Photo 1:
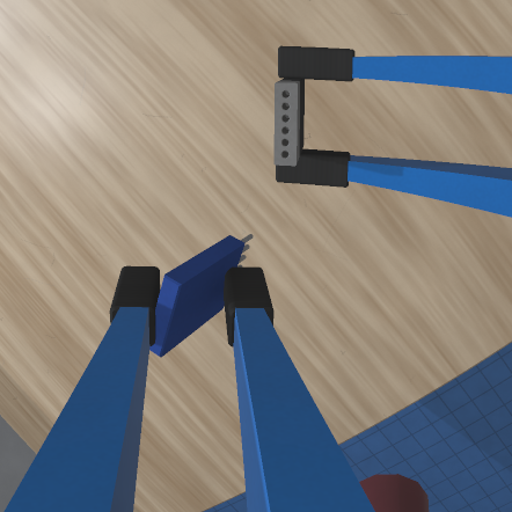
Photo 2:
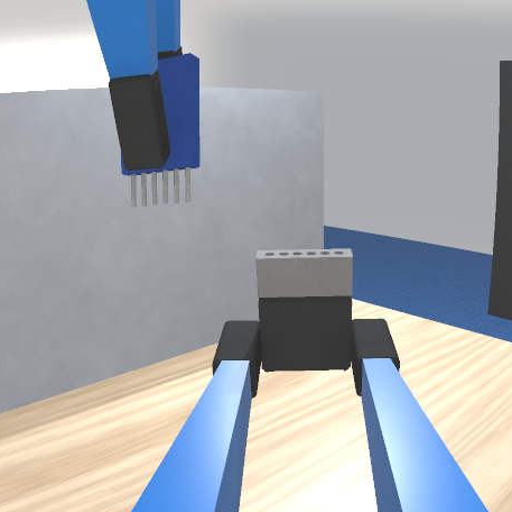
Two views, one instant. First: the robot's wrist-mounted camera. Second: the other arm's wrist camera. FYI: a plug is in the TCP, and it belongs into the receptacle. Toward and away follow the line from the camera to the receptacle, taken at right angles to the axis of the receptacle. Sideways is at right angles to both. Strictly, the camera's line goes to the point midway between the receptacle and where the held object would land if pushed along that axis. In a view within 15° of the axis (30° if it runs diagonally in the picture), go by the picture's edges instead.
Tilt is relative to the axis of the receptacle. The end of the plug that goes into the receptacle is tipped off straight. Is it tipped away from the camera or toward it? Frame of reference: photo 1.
toward

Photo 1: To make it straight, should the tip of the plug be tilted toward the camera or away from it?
The tip should be tilted 9° away from the camera.

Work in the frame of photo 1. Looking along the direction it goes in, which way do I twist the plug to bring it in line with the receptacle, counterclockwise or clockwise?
Twist it 18° counterclockwise.

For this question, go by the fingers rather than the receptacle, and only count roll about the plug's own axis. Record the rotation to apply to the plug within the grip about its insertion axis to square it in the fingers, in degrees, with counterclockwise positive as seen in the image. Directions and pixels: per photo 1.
+16°

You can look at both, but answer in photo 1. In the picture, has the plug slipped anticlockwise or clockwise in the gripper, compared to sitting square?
clockwise

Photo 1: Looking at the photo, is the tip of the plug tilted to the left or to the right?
To the right.

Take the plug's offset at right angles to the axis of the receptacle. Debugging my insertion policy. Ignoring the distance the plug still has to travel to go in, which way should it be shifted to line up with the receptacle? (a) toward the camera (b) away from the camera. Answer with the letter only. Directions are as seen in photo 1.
a
